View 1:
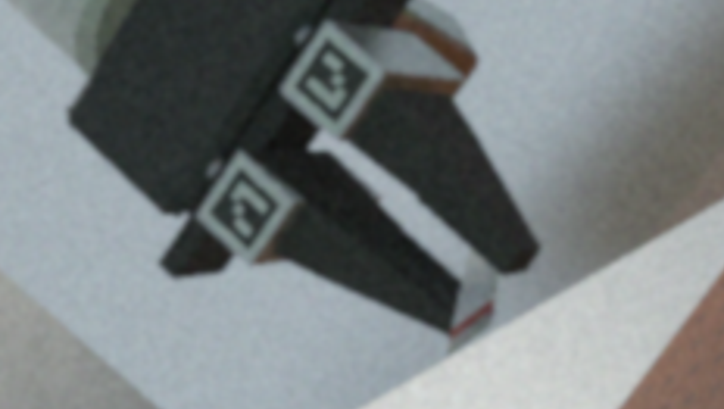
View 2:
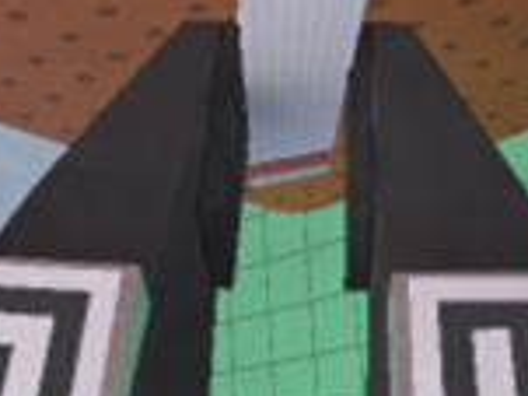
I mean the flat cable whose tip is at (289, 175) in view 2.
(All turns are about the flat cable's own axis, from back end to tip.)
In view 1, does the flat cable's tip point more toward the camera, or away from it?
Toward

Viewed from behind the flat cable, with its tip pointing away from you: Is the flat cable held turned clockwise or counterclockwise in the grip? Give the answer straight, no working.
Counterclockwise
